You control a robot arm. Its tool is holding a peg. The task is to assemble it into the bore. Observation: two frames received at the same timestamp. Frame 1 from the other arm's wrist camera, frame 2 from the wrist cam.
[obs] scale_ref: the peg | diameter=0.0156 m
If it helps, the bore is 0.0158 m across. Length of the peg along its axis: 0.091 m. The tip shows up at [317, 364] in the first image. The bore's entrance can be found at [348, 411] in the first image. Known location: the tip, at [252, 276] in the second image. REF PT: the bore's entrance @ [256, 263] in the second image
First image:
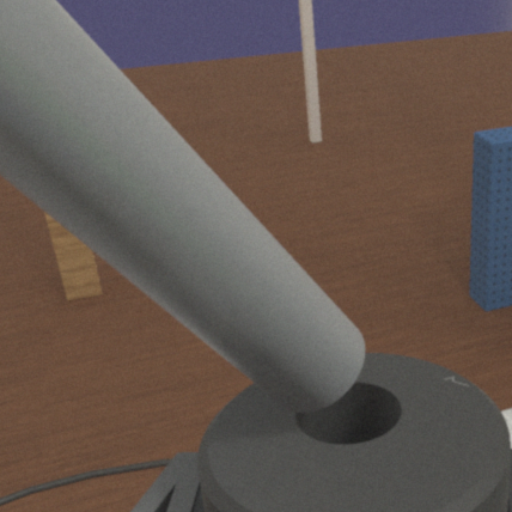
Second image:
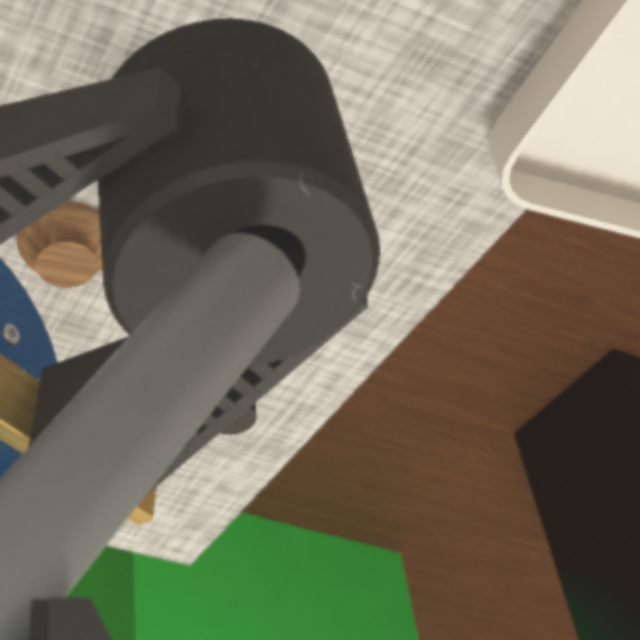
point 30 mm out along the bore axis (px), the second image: [283, 404]
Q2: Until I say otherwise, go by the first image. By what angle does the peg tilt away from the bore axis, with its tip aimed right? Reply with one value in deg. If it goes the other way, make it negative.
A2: 27.2
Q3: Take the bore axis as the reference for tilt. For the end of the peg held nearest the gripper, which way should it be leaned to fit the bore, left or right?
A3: right
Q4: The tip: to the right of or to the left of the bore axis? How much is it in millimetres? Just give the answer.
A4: left, 4.0 mm
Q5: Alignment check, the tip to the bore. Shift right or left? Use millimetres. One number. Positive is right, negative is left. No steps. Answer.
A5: 4.0
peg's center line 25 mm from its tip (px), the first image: [214, 266]
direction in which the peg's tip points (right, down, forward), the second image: [0.57, -0.60, 0.56]
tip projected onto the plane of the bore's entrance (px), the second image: [246, 244]
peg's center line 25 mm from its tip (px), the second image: [169, 374]
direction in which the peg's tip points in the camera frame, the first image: [0.40, 0.55, 0.73]
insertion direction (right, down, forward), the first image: [0.00, 0.89, 0.45]
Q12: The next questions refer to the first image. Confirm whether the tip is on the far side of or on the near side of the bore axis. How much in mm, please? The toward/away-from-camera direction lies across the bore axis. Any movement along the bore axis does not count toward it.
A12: far side, 1.8 mm
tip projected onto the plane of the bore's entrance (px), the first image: [321, 407]
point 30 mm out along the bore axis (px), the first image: [337, 224]
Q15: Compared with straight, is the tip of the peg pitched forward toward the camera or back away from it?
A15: The tip is pitched back away from the camera.
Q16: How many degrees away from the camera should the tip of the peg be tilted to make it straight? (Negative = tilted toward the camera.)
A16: -22.6°
